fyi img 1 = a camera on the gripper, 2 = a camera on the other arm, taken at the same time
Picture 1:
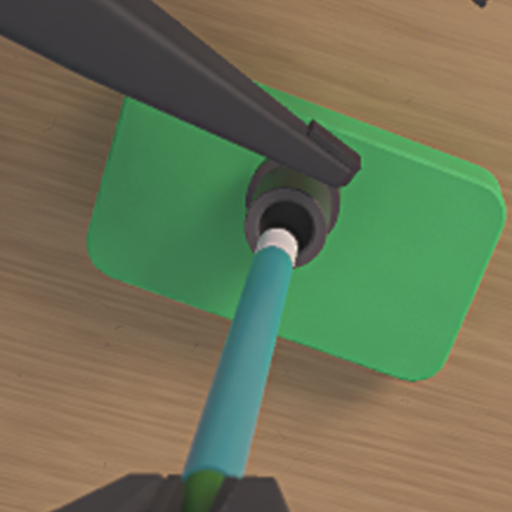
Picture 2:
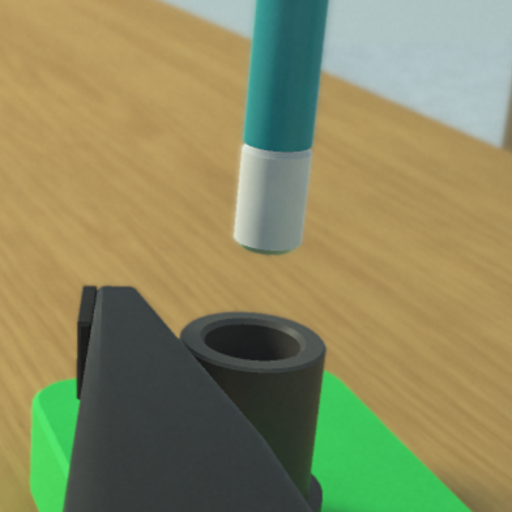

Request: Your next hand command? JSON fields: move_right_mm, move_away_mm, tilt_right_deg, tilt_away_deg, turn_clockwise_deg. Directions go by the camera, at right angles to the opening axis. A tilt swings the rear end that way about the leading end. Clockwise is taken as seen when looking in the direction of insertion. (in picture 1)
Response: {"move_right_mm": 0.7, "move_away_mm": -0.4, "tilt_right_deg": 0, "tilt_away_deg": 0, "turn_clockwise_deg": 0}
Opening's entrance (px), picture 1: (285, 229)
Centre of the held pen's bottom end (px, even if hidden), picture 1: (277, 246)
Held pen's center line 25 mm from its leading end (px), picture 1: (267, 282)
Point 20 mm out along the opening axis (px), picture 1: (278, 254)
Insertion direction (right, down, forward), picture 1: [0.04, -0.47, 0.88]
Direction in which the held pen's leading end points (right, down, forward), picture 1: [0.04, -0.47, 0.88]
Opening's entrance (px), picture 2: (252, 338)
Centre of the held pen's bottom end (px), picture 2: (267, 246)
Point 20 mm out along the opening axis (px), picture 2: (267, 195)
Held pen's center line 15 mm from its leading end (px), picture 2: (278, 132)
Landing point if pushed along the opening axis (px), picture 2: (257, 340)
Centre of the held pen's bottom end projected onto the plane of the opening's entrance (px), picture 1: (282, 229)
